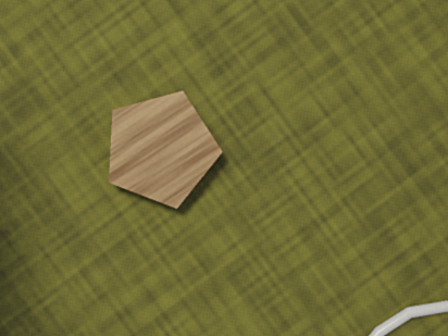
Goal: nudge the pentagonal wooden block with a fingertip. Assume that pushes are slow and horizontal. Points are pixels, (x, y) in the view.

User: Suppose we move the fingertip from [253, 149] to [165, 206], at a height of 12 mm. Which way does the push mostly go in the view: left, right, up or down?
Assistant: left

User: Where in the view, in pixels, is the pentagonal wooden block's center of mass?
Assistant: [160, 148]

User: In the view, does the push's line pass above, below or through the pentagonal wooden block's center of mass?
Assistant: Below it

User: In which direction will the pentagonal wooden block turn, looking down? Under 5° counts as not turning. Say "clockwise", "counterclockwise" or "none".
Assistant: clockwise
